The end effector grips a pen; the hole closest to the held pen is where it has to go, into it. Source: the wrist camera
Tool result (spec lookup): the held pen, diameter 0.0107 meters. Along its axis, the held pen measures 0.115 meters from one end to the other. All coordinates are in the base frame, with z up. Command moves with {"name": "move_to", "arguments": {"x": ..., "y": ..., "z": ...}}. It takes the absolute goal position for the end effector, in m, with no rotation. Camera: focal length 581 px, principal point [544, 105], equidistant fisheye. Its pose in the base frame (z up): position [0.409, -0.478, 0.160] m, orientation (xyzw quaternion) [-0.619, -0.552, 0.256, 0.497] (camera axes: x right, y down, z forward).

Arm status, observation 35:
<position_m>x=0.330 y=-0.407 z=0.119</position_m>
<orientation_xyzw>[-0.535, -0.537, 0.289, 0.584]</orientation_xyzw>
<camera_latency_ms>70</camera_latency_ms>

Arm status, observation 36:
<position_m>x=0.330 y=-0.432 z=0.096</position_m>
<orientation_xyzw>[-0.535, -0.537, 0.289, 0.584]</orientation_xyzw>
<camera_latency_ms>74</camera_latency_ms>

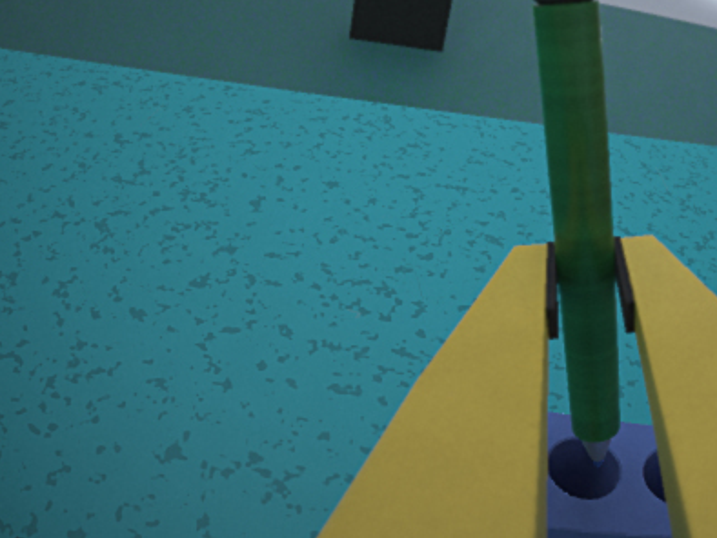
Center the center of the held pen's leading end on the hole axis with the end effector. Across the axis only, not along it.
{"name": "move_to", "arguments": {"x": 0.329, "y": -0.434, "z": 0.096}}

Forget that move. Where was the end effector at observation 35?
x=0.330 y=-0.407 z=0.119
